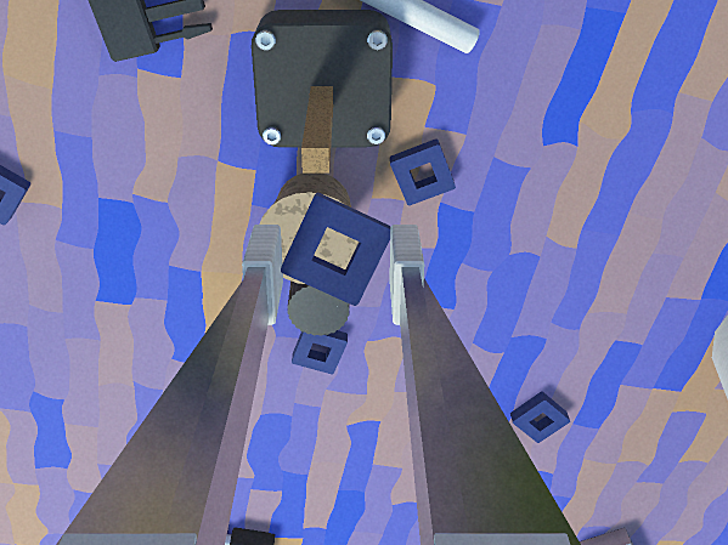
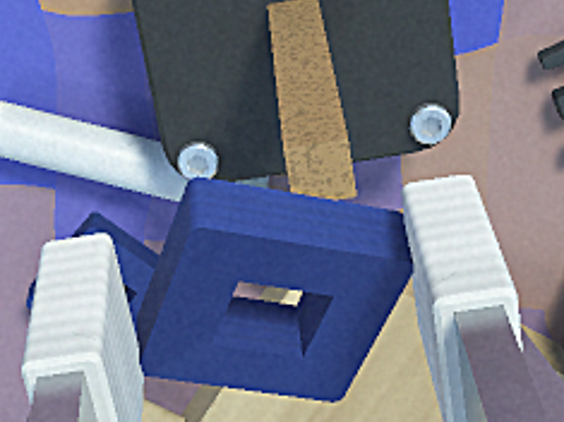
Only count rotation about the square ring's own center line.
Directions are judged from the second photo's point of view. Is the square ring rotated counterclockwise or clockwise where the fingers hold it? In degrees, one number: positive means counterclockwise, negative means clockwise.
-25.4
